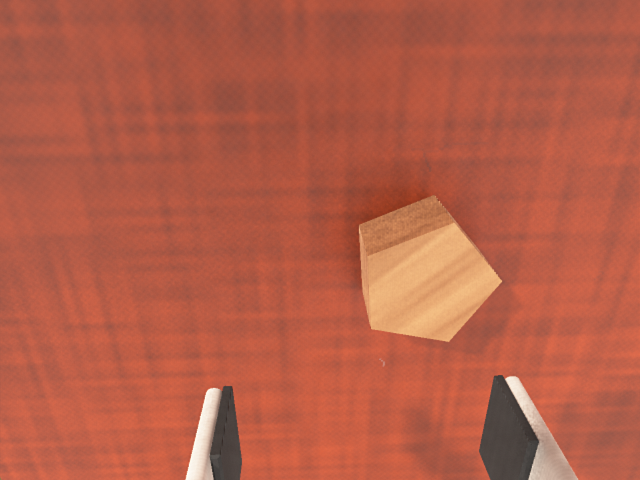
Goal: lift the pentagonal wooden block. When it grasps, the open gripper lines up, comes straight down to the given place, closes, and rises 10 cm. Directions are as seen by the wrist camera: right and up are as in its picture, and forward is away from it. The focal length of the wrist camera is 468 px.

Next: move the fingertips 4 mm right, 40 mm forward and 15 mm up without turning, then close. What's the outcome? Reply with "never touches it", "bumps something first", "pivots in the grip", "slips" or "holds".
bumps something first

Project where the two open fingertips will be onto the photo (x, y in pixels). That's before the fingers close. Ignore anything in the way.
(275, 312) and (447, 306)

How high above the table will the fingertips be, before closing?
13 mm
